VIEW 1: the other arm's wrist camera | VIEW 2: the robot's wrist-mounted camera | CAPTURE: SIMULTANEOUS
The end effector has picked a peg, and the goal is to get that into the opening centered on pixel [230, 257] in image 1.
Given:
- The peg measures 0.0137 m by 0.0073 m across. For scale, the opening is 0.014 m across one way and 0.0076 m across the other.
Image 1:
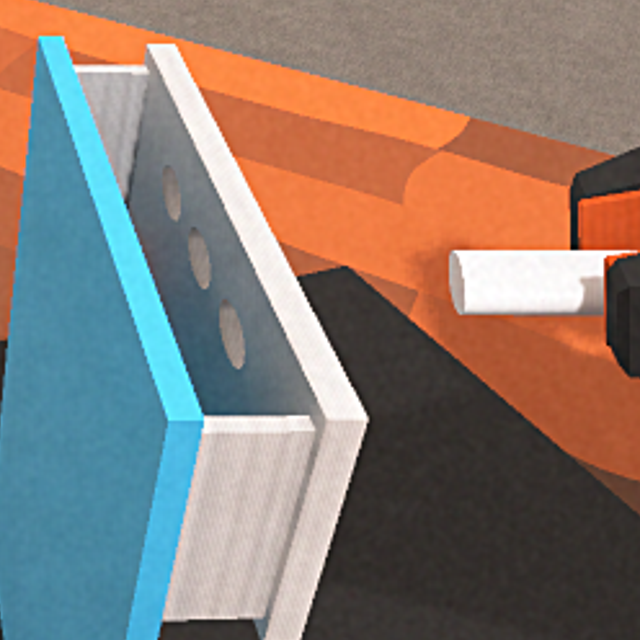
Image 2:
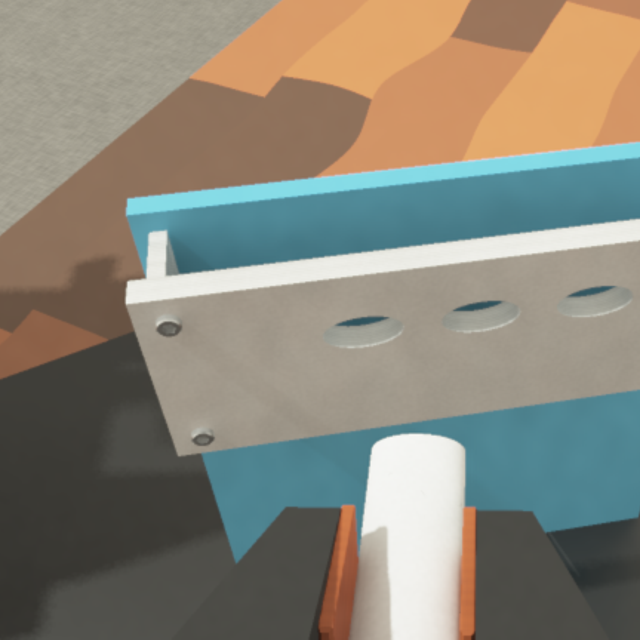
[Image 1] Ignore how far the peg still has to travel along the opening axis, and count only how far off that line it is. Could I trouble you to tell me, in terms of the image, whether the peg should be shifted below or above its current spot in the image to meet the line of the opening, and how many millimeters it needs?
Above, 4 mm
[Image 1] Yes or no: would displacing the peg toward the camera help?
No
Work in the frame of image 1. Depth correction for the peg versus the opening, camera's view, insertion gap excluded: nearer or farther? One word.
farther
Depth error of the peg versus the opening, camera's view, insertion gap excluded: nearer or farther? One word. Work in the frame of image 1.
nearer
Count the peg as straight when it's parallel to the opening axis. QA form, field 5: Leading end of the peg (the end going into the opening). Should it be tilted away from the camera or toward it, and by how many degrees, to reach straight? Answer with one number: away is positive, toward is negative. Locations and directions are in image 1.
-14°
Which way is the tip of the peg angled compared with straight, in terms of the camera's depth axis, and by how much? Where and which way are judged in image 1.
Away from the camera, 14°
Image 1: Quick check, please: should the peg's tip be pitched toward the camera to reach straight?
Yes
